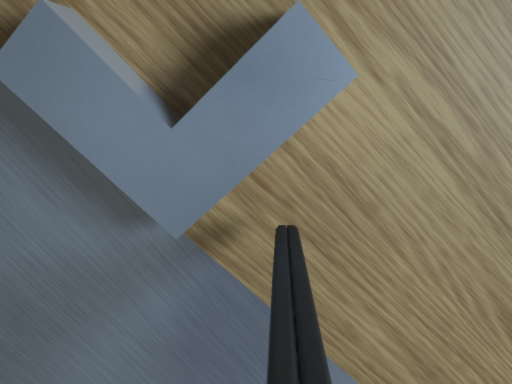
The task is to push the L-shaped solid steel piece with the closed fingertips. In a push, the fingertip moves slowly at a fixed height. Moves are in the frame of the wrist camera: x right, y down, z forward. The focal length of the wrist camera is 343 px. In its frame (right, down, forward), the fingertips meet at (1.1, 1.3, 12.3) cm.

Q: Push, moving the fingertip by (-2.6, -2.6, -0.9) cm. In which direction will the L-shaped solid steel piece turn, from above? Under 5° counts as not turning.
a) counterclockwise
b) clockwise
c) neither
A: c

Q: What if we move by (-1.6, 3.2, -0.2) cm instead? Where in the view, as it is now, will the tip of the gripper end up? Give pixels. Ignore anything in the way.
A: (240, 319)
